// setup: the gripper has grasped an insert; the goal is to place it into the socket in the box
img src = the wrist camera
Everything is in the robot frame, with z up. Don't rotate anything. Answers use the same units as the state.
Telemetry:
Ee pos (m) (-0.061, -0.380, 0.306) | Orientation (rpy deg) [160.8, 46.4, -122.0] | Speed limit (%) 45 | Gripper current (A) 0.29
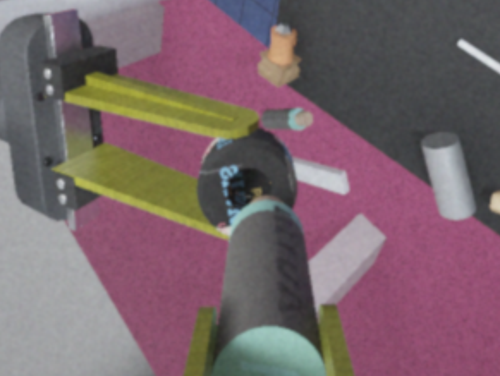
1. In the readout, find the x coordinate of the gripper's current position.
-0.061
